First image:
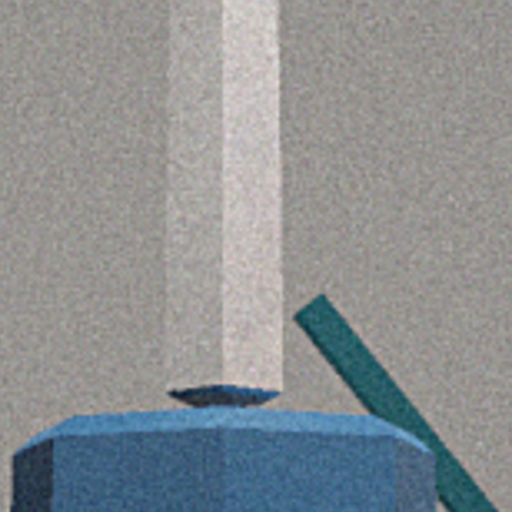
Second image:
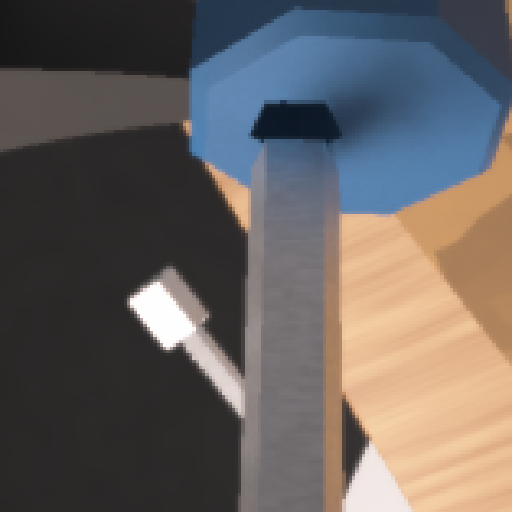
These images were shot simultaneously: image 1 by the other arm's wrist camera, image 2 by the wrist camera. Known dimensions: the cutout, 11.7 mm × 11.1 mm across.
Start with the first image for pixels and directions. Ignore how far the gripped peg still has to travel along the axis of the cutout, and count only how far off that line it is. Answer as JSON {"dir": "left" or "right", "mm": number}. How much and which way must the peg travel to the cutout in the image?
{"dir": "left", "mm": 3}
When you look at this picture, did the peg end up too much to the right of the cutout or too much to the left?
right
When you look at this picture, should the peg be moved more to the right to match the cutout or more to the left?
left
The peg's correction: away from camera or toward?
Away from the camera.
